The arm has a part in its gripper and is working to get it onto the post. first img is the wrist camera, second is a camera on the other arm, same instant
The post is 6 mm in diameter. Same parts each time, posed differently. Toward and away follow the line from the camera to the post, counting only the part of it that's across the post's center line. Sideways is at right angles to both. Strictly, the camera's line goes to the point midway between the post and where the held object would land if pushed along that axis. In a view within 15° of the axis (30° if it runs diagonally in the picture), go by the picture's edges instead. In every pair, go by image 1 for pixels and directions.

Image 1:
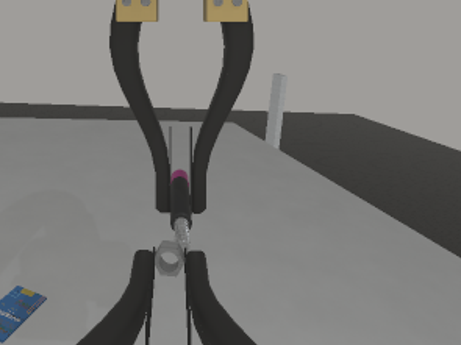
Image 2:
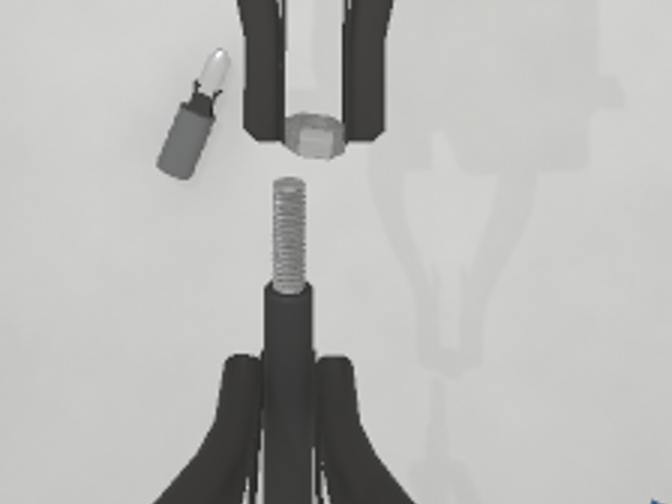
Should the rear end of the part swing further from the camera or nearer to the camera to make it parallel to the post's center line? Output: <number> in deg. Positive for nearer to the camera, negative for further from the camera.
0

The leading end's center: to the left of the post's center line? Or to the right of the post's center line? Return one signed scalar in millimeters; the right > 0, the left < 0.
-4.2

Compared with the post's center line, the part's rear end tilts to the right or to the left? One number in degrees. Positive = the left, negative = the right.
7

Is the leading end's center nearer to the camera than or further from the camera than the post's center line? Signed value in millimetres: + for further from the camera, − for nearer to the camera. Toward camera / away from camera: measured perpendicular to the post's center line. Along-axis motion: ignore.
-1.2
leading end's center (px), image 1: (170, 253)
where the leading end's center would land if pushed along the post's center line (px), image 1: (170, 244)

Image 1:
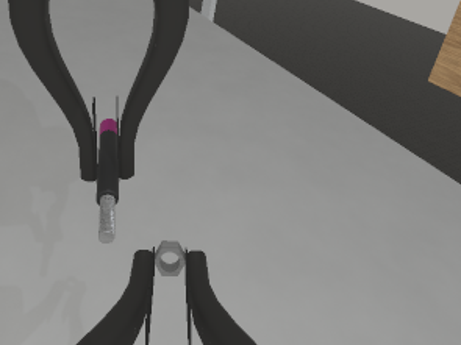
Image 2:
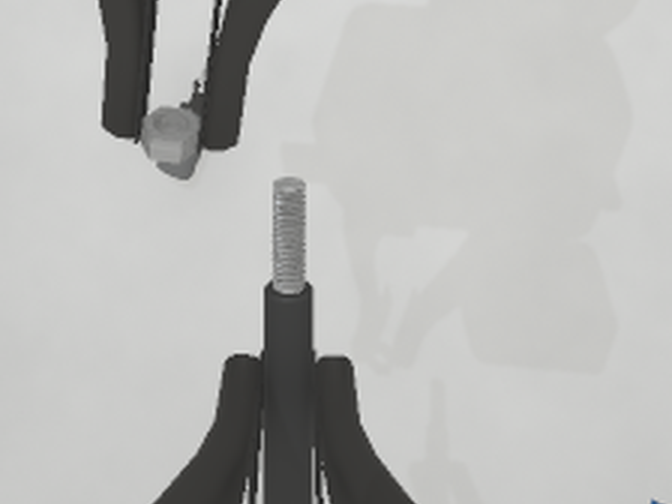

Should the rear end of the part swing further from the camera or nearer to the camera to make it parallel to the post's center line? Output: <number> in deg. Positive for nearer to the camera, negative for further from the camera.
-20

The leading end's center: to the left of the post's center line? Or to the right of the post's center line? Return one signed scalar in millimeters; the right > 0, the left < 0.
21.8

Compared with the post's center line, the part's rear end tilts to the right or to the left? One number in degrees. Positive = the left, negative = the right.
7

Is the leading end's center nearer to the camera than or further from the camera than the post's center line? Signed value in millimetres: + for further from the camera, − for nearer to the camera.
5.7
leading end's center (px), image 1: (169, 253)
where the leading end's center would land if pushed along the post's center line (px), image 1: (168, 242)

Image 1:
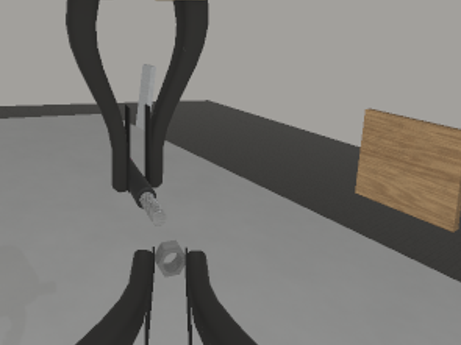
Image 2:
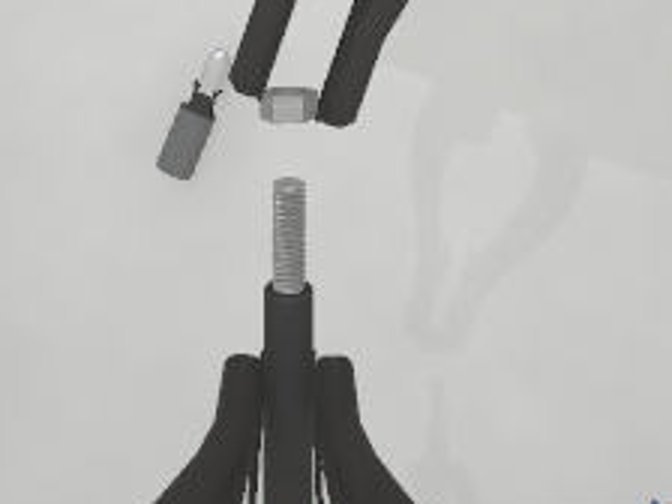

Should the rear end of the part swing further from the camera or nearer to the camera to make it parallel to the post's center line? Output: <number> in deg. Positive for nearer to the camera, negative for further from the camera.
3

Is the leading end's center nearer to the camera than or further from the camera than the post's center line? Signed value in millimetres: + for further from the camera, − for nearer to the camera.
7.2
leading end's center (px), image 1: (167, 253)
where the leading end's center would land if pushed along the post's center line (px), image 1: (160, 240)

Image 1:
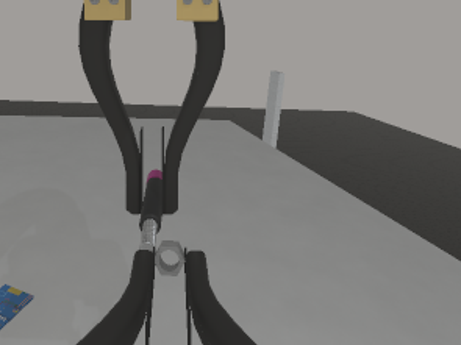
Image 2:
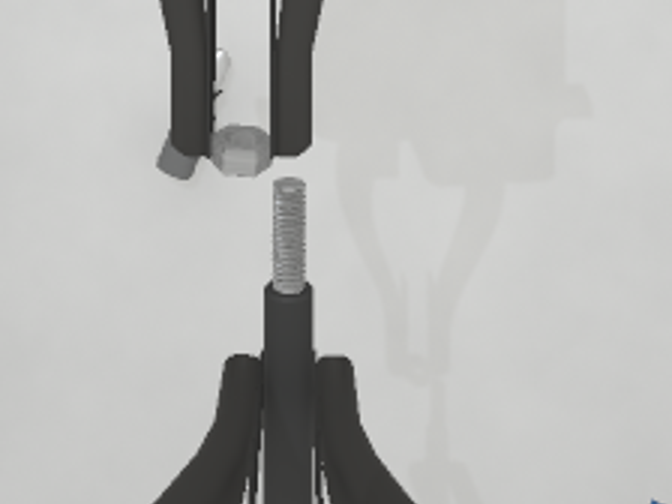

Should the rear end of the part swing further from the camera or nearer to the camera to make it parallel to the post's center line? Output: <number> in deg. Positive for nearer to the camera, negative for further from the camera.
-8

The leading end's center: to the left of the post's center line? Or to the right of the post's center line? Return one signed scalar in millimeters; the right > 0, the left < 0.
8.5

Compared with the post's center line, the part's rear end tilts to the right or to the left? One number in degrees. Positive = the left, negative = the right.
6

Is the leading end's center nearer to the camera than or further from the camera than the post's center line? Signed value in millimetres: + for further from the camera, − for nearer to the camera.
-1.2
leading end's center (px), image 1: (170, 254)
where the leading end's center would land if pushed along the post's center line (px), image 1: (170, 249)
